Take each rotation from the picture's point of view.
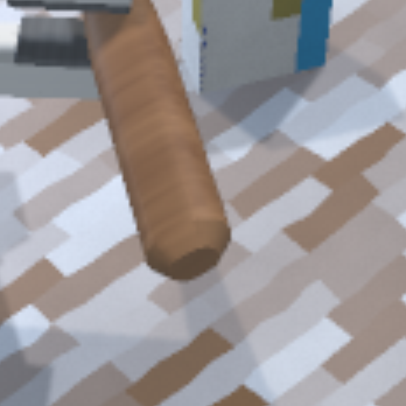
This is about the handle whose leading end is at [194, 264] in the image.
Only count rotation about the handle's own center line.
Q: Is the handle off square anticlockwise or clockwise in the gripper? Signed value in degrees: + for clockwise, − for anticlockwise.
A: -29.6
